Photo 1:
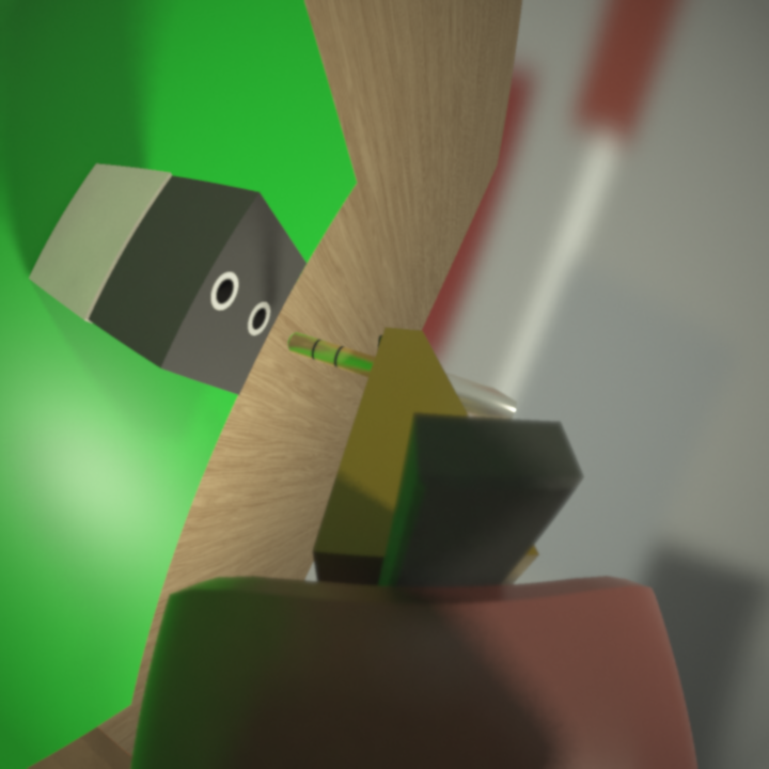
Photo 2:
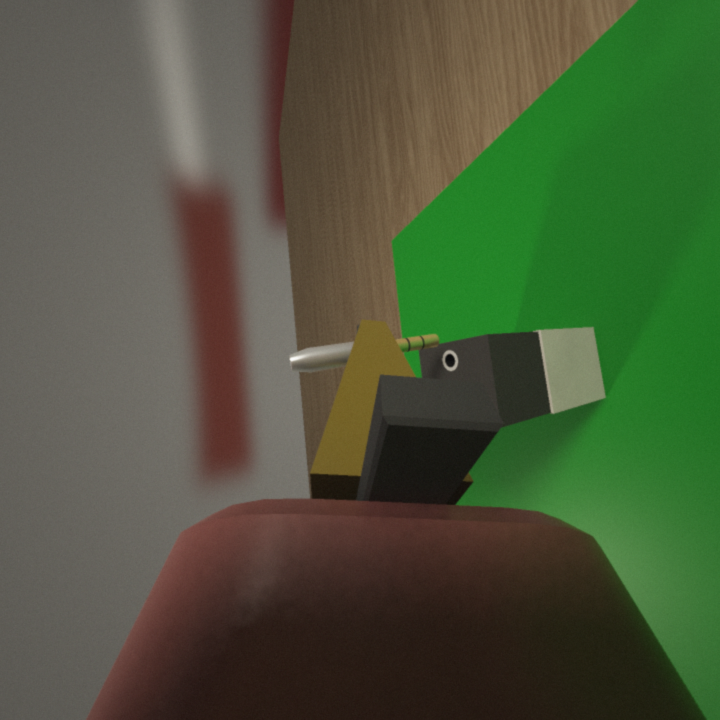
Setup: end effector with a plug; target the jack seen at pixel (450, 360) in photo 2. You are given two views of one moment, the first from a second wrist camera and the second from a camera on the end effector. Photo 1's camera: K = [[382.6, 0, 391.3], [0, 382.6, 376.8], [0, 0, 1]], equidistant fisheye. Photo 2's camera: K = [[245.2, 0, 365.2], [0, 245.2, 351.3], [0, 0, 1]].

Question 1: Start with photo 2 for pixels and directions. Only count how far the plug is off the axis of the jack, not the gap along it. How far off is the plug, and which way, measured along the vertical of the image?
10.5 mm toward the top
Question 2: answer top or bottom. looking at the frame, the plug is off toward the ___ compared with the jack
top
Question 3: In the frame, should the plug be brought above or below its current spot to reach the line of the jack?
Below
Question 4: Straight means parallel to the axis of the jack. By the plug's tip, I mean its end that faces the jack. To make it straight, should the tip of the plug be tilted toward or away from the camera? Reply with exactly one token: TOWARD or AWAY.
AWAY
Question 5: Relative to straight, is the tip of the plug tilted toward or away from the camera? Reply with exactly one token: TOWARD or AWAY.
TOWARD
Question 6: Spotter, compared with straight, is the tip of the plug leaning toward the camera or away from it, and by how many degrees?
Toward the camera, 4.6°
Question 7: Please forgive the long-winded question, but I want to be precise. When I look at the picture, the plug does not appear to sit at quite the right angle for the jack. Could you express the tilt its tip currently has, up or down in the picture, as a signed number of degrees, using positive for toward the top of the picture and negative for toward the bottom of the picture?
+4.2°
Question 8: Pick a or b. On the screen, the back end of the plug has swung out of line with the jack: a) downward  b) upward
a
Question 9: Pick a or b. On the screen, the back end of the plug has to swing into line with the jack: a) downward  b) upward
b
